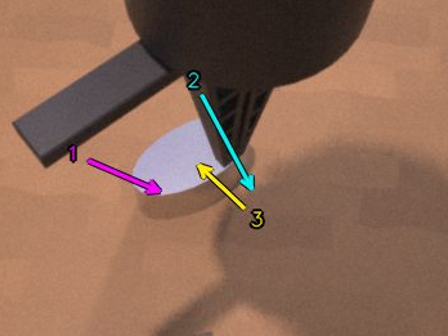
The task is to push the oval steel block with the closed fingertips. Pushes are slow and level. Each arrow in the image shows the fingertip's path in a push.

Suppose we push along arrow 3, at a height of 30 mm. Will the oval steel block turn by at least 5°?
No.
